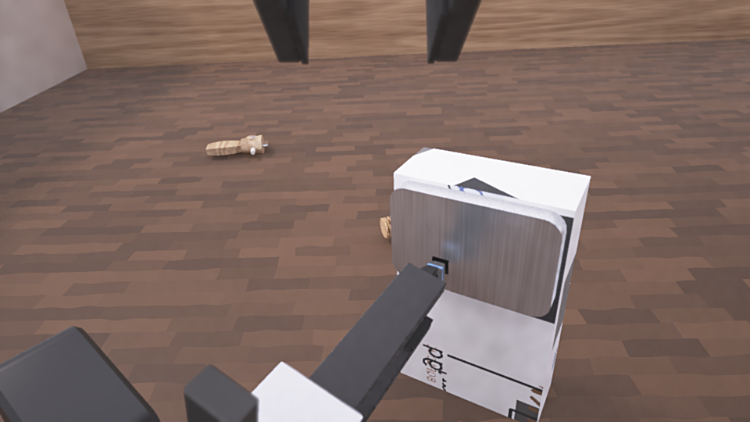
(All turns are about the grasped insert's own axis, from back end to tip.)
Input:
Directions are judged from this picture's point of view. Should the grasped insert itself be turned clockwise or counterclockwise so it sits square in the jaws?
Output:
clockwise
